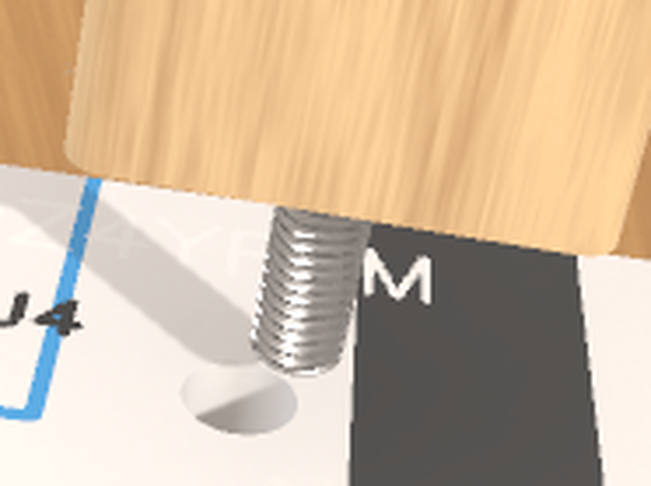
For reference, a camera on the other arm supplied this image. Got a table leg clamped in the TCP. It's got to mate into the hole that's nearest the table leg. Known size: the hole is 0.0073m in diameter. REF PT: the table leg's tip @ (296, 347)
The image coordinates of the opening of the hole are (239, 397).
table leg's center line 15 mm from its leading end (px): (337, 150)
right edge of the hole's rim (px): (297, 407)
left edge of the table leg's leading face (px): (250, 339)
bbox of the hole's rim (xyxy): [180, 362, 297, 434]
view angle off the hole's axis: 53 degrees
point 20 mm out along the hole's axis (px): (284, 122)
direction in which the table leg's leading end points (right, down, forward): [-0.19, 0.82, 0.54]
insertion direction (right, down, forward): [-0.17, 0.85, 0.50]
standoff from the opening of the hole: 3.3 mm
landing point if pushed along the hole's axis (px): (288, 389)

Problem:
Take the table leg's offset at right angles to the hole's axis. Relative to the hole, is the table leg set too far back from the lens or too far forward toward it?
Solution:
Too far back from the lens, 1.6 mm.

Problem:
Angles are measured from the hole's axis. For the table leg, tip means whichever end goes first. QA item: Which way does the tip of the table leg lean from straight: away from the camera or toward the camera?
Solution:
The tip leans 3° away from the camera.

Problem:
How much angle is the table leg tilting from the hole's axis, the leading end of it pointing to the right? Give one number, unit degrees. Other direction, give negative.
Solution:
-1
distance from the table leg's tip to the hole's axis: 3.4 mm
